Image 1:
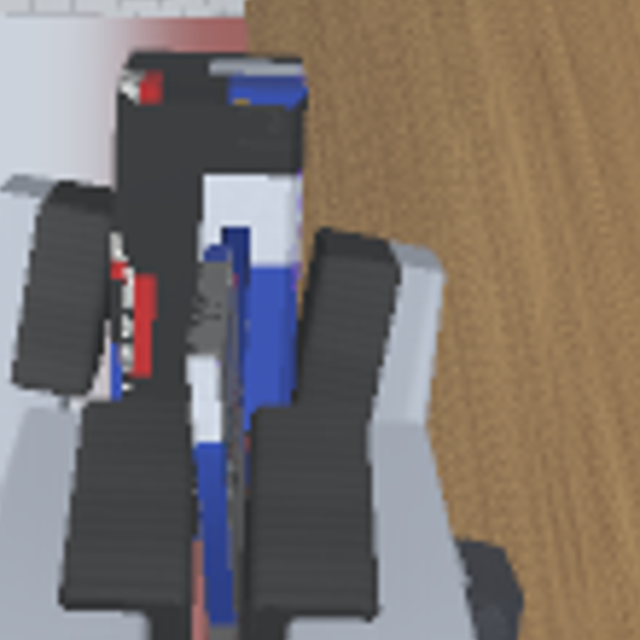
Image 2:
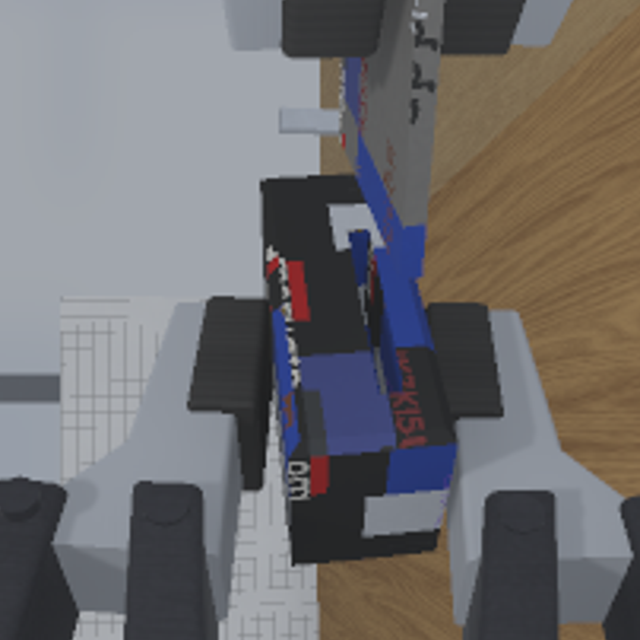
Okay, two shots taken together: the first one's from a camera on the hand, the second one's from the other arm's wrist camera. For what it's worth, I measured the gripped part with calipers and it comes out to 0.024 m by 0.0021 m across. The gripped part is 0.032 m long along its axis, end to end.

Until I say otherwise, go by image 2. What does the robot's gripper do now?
Swing the gripped part's rear end 2° toward the viewer, pivoting on its leading end. Roll it 6° clockwise, as seen from its rear end. Move the gripped part 1.8 mm toward the viewer. Then guide it straight in.
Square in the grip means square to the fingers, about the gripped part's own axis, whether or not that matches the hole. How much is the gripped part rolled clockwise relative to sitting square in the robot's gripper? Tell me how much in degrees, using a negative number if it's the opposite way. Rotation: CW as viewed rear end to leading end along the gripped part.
-6
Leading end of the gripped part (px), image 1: (228, 389)
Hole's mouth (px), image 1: (230, 361)
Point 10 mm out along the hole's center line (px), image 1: (229, 400)
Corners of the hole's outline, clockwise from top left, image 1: (221, 226), (251, 227), (239, 490), (211, 489)
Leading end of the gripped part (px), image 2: (376, 202)
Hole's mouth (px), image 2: (373, 304)
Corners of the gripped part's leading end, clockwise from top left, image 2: (339, 139), (358, 137), (421, 279), (399, 282)
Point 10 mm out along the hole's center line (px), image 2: (379, 233)
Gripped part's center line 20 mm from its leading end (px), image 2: (384, 17)
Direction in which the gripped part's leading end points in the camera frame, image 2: [-0.03, 0.73, 0.68]
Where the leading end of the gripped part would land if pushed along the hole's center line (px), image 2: (370, 292)
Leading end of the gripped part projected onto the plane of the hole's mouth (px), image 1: (230, 341)
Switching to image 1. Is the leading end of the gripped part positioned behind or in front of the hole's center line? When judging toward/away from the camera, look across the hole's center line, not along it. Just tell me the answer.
In front
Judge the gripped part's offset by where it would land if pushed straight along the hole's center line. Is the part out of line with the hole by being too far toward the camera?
Yes
